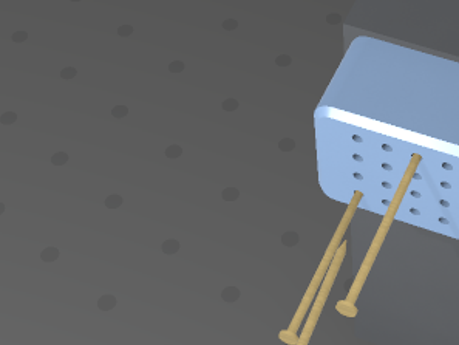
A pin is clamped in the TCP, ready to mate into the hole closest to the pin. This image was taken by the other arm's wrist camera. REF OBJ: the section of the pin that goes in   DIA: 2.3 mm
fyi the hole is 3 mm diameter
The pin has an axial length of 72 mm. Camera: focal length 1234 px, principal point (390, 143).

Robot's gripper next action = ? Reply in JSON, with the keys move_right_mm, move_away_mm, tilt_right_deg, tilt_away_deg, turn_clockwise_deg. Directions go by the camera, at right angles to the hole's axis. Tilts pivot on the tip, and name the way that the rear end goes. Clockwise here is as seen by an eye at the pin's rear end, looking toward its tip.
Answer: {"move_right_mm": 1.3, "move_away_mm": -0.4, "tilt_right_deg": -2, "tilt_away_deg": 0, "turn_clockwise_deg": 0}
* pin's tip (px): (346, 240)
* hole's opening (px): (386, 166)
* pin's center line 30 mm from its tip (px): (302, 342)
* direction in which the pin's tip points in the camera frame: [0.32, -0.75, 0.57]
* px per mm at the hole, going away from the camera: 2.1
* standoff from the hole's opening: 24.8 mm
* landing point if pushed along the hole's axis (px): (382, 165)
